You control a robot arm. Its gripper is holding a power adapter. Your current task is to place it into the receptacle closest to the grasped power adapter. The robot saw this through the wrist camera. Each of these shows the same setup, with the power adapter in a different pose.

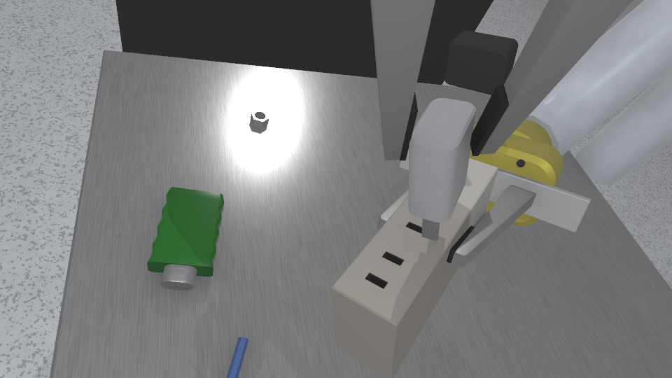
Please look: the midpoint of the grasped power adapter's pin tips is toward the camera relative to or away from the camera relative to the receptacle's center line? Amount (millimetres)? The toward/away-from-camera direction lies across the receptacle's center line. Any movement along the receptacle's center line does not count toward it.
Toward, 8.6 mm
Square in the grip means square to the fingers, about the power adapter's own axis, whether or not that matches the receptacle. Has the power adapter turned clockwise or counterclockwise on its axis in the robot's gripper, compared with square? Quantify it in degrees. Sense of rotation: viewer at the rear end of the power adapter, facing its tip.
Clockwise, 30°
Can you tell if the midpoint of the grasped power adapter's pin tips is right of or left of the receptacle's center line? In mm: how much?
Right, 5.6 mm
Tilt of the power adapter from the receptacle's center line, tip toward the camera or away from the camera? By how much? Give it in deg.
Away, 4°
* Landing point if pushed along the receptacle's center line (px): (433, 235)

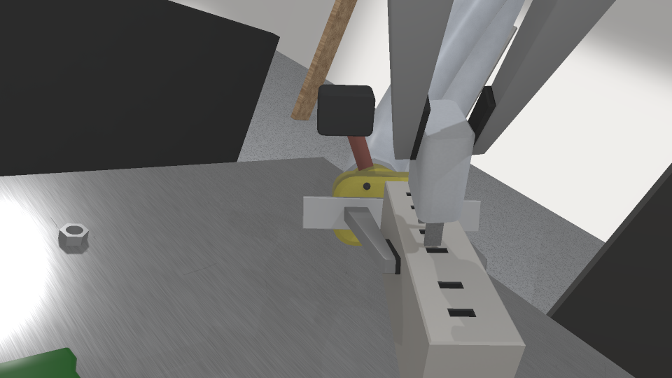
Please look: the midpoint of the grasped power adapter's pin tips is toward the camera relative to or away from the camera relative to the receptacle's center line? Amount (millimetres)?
Away, 1.3 mm
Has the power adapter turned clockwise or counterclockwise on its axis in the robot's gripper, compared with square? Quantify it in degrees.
0°
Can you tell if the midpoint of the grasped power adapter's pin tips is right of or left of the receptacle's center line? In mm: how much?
Left, 2.1 mm
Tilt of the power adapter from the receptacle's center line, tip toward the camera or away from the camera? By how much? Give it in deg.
Away, 12°
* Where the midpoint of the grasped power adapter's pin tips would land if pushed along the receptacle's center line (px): (428, 237)

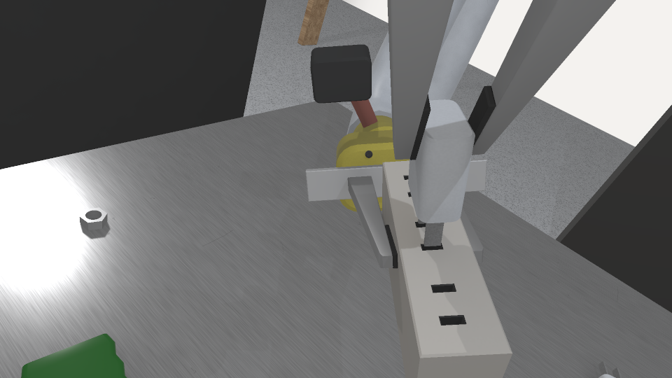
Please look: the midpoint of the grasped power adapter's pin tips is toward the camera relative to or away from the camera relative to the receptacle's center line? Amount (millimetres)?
0.0 mm
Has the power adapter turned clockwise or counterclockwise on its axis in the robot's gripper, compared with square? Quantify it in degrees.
0°
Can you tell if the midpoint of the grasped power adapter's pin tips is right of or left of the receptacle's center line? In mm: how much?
0.0 mm
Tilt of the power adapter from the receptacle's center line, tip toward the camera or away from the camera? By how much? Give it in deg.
0°
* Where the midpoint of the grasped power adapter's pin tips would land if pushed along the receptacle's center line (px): (428, 235)
